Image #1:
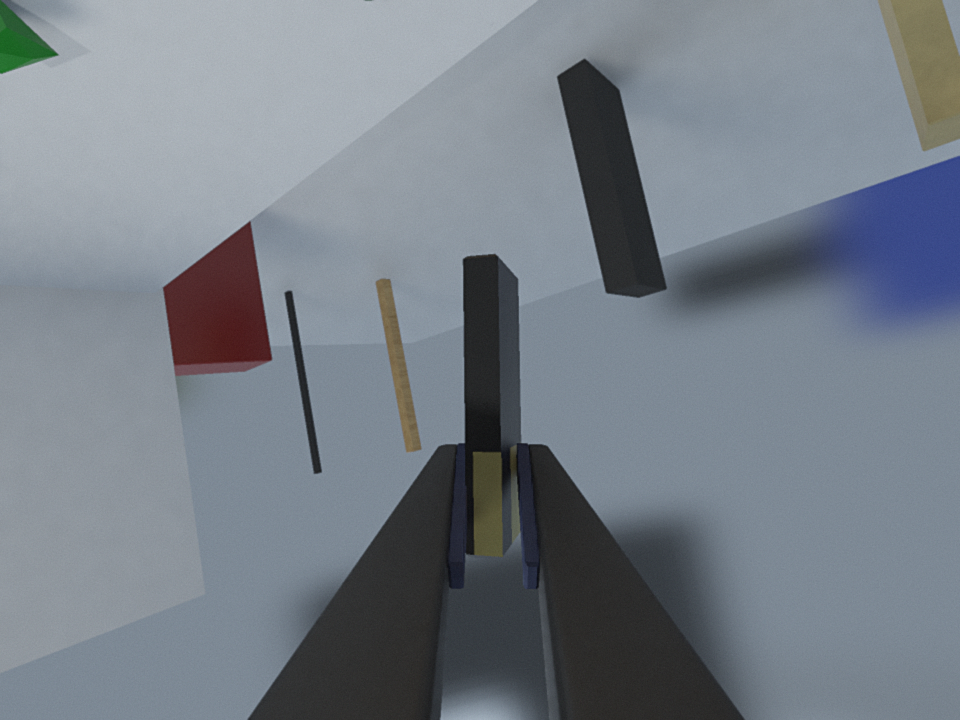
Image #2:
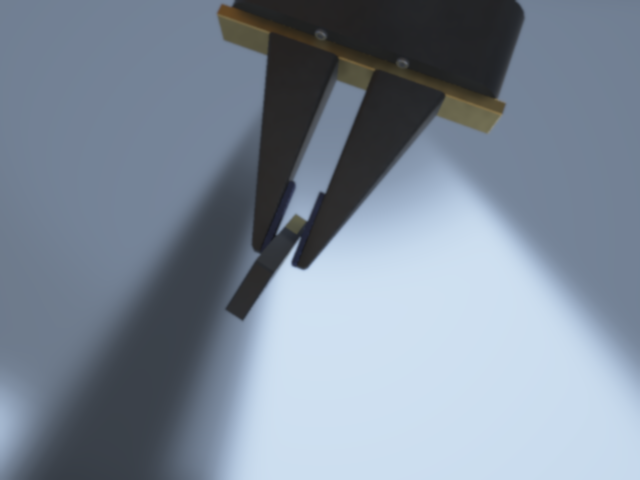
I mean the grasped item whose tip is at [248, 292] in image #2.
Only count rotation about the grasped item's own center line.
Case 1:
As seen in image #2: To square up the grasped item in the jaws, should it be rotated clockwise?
No

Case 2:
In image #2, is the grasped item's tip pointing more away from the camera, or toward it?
Toward

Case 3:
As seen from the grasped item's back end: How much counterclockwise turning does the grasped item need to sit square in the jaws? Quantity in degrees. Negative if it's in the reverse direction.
-14
